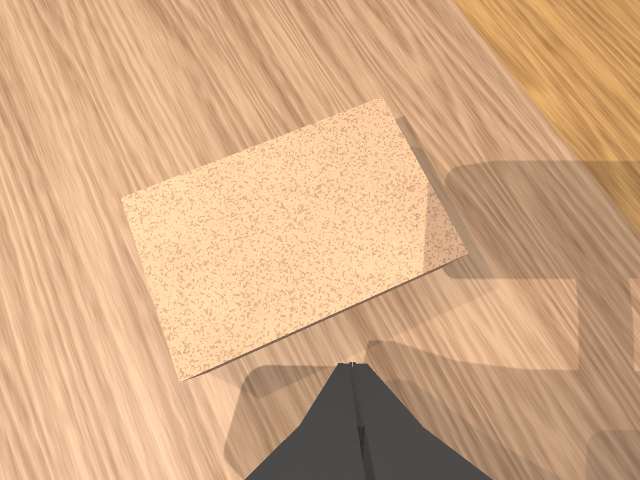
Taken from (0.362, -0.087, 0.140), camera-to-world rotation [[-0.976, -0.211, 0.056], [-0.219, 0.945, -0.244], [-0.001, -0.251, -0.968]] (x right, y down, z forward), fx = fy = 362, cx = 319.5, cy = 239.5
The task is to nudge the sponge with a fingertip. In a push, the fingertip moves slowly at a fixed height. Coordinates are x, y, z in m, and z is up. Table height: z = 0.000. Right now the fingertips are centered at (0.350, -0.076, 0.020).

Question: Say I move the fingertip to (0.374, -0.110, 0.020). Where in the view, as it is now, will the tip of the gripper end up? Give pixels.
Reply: (302, 257)

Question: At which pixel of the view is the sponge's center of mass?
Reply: (294, 235)

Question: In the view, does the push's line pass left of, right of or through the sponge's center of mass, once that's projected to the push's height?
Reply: Through it

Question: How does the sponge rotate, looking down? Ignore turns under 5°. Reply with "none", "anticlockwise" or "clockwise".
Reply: none
